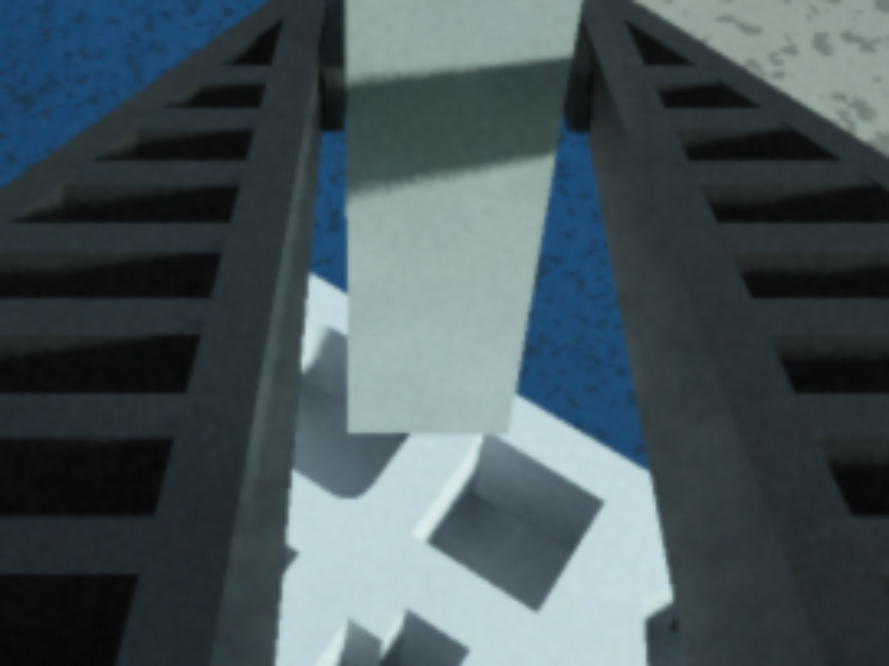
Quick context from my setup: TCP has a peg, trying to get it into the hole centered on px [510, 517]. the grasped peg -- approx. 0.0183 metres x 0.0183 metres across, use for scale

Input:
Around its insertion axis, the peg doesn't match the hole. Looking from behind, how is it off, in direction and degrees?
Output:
Counter-clockwise by 32.5°
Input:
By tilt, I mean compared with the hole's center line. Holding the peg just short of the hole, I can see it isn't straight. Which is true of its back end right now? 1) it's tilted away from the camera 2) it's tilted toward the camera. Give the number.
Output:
2
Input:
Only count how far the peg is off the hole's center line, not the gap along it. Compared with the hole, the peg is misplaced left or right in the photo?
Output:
Left
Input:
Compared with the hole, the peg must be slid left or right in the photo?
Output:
Right
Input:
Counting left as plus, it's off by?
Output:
14.3 mm
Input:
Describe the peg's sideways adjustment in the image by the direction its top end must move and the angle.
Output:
Right, 2.5°
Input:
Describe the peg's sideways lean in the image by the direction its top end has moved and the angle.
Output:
Left, 2.5°
